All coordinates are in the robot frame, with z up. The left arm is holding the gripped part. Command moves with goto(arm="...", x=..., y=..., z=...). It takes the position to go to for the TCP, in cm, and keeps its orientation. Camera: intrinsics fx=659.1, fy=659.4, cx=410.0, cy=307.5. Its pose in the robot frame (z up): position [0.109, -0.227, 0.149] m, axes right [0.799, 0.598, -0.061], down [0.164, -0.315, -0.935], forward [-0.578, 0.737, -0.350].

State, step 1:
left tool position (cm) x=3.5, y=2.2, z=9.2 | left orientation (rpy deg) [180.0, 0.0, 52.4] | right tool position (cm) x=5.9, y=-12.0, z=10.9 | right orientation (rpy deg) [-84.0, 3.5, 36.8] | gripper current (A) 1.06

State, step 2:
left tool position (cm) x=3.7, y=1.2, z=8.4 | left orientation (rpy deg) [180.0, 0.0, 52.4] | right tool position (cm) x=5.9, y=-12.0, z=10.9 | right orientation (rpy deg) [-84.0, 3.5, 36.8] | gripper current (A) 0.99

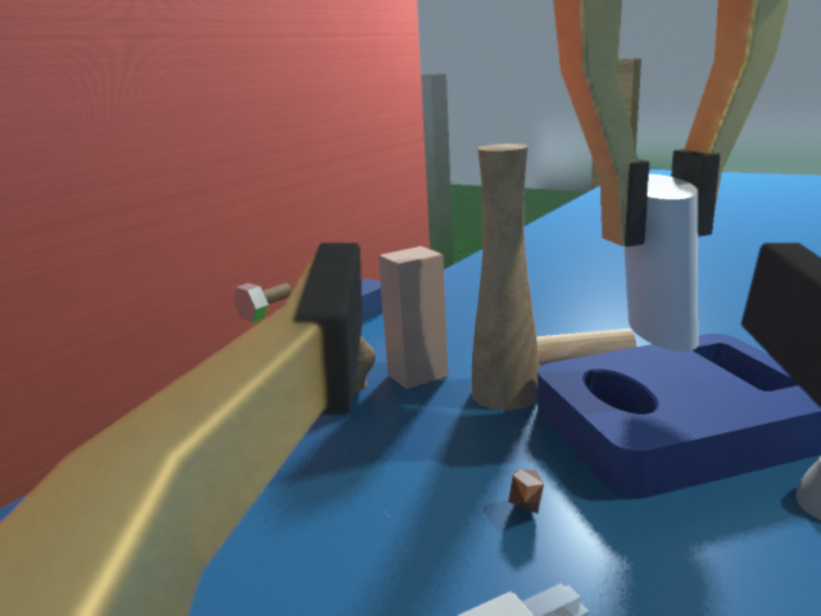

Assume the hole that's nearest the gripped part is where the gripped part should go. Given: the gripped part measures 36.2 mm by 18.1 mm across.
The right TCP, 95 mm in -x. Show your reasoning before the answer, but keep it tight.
Now at x=5.9, y=-12.0, z=10.9
Move by x=-9.5, y=0.0, z=0.0
x: 5.9 - 9.5 = -3.6
y: -12.0 + 0.0 = -12.0
z: 10.9 + 0.0 = 10.9
Answer: goto(arm="right", x=-3.6, y=-12.0, z=10.9)
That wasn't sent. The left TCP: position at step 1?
x=3.5, y=2.2, z=9.2
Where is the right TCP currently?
x=5.9, y=-12.0, z=10.9
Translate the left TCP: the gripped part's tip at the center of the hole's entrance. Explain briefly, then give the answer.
Now at x=3.7, y=1.2, z=8.4
Move by x=-1.2, y=-1.0, z=-2.5
x: 3.7 - 1.2 = 2.5
y: 1.2 - 1.0 = 0.2
z: 8.4 - 2.5 = 5.9
Answer: goto(arm="left", x=2.5, y=0.2, z=5.9)
